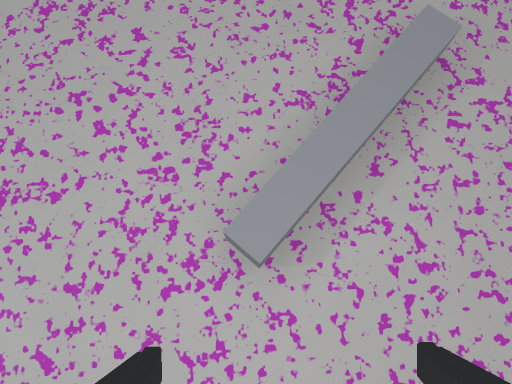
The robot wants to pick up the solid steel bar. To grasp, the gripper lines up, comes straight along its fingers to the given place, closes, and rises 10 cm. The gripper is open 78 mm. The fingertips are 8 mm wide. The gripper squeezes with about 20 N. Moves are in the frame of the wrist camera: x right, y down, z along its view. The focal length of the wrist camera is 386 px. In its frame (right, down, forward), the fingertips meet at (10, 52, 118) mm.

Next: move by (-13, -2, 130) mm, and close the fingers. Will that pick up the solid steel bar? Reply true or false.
false

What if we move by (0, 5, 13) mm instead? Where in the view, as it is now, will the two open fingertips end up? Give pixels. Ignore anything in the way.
(171, 362) and (401, 358)

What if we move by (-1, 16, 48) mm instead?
(187, 352) and (368, 349)

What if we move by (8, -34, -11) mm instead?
(180, 257) and (461, 253)
